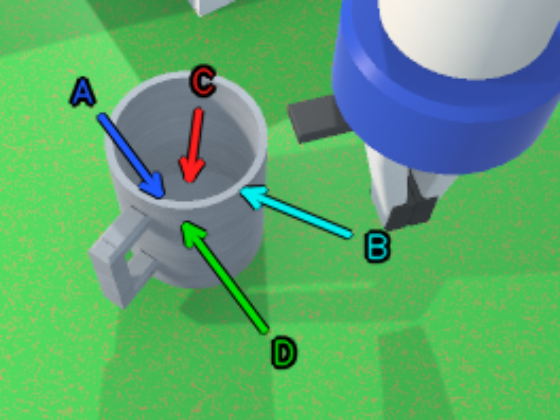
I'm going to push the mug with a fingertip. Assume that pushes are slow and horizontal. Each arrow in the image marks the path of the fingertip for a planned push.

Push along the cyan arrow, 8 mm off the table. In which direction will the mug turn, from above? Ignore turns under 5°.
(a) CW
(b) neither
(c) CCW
c
